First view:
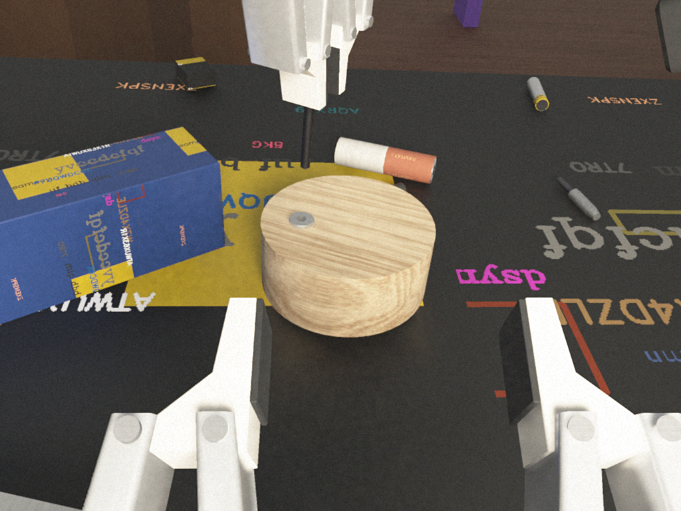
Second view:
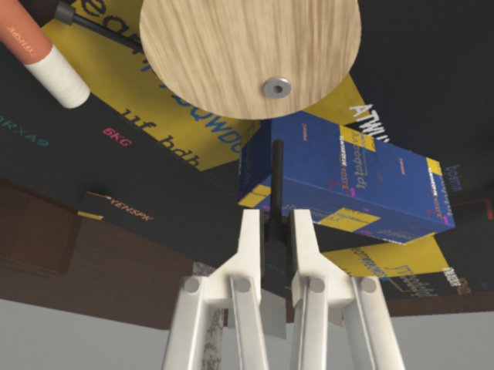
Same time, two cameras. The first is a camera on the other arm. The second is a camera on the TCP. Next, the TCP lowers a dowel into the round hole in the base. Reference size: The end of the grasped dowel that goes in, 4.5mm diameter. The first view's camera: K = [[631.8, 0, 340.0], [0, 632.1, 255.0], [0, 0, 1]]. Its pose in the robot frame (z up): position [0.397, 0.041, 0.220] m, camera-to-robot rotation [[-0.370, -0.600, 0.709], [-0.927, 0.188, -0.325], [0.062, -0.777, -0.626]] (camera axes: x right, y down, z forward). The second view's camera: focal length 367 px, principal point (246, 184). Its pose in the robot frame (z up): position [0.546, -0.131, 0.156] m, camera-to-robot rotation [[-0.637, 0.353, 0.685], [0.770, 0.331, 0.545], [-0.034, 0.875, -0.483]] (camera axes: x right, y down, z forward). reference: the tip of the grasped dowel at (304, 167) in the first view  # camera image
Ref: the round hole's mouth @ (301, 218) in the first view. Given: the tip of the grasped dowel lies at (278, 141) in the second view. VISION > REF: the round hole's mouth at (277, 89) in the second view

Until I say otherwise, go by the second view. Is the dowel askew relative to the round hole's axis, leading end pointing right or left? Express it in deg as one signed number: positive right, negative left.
+2
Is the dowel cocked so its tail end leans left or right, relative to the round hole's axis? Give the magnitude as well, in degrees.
Left, 2°
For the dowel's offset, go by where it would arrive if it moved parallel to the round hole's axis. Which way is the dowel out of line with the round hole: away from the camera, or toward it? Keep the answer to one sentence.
It is out of line toward the camera.
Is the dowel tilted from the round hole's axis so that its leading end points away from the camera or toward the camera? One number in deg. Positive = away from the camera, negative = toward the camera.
+1
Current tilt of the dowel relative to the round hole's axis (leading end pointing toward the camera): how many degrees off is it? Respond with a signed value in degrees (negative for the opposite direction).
-1
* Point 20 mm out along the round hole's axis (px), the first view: (302, 183)
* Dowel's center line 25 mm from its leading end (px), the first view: (308, 117)
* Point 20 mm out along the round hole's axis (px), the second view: (277, 125)
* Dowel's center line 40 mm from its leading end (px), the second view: (274, 232)
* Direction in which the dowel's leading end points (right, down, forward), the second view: [0.07, -0.86, 0.50]
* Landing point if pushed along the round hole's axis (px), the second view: (277, 87)
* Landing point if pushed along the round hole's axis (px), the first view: (303, 219)
